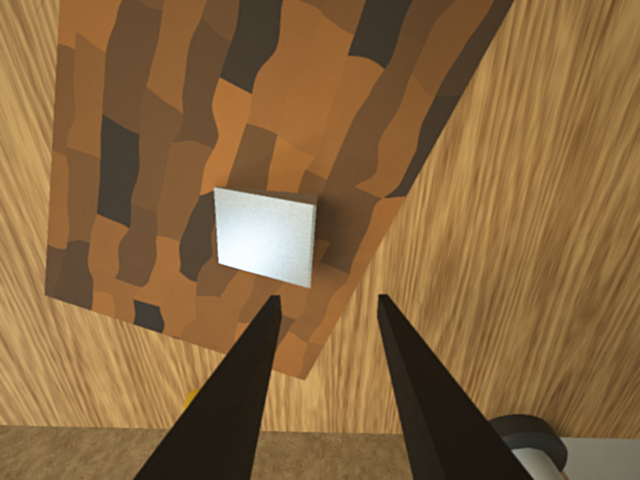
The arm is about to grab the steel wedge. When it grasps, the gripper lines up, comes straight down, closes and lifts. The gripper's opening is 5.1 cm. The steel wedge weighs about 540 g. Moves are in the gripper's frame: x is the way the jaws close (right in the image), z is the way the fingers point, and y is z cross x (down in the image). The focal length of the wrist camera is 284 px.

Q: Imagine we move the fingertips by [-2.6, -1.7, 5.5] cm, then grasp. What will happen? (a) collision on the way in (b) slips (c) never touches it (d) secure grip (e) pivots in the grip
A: b
